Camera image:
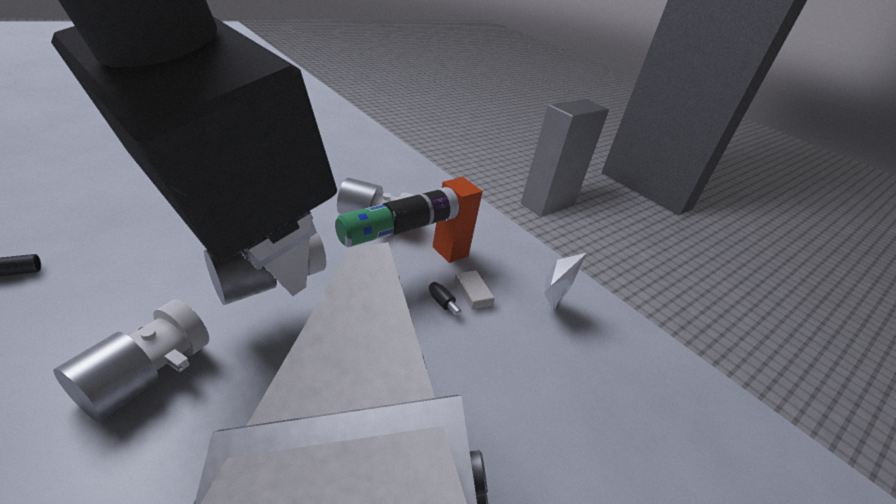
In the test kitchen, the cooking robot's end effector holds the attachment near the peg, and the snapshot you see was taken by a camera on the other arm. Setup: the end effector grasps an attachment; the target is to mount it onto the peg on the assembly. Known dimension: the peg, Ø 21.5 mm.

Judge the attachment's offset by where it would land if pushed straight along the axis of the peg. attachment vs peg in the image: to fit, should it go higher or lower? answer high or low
high

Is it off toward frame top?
No

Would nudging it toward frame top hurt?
No
